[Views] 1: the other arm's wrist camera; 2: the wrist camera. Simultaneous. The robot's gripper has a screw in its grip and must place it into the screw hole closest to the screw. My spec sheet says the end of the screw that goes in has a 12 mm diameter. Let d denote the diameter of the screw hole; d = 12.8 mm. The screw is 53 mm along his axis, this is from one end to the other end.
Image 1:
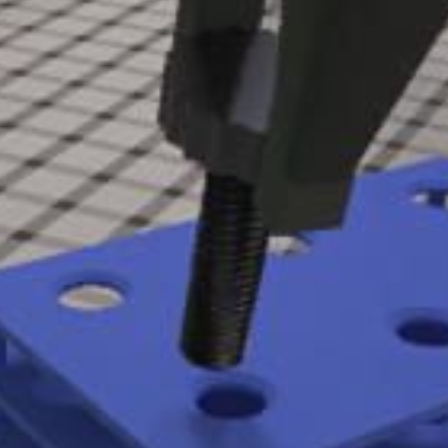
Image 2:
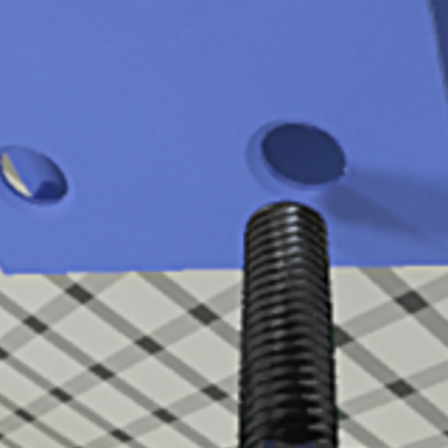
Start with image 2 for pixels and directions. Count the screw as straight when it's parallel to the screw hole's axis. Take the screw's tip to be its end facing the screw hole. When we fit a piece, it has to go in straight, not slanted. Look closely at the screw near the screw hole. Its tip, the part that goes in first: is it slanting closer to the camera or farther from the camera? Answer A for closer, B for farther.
B
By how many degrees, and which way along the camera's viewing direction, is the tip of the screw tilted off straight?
5° away from the camera
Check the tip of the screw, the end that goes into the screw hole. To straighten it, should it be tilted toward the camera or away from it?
Toward the camera
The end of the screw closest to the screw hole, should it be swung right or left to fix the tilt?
It should be swung right.
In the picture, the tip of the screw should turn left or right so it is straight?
right
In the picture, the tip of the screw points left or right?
left
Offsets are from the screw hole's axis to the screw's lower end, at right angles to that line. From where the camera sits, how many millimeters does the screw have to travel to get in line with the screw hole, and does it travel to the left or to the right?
1.0 mm, to the left
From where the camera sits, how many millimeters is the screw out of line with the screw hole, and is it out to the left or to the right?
1.0 mm, to the right
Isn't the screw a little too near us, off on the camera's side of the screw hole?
No
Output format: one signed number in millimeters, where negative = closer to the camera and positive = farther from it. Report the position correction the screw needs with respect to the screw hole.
-3.8
